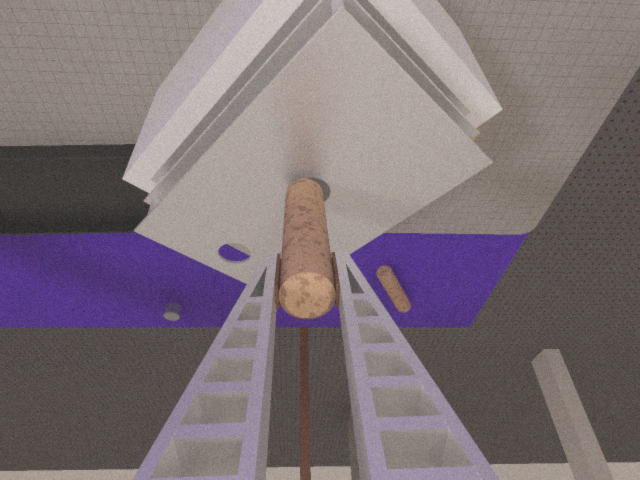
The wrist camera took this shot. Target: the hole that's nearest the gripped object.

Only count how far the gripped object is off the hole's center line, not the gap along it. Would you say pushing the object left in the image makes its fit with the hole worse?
Yes

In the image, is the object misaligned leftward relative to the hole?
Yes

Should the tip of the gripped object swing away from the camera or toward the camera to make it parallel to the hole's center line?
Toward

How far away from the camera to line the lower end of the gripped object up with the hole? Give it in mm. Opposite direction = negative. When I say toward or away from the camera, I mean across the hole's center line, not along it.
2.0

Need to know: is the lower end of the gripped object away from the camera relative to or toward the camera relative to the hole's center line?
Toward
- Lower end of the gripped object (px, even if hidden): [304, 194]
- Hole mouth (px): [311, 192]
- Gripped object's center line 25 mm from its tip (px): [304, 216]
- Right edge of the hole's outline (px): [330, 191]
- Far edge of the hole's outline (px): [311, 205]
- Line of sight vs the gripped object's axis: 23°
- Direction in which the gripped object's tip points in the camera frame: [-0.03, -0.48, 0.88]
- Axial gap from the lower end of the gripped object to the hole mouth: 3.8 mm
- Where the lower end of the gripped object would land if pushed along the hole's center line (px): [304, 189]
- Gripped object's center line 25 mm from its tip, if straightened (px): [304, 232]
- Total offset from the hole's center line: 4.1 mm
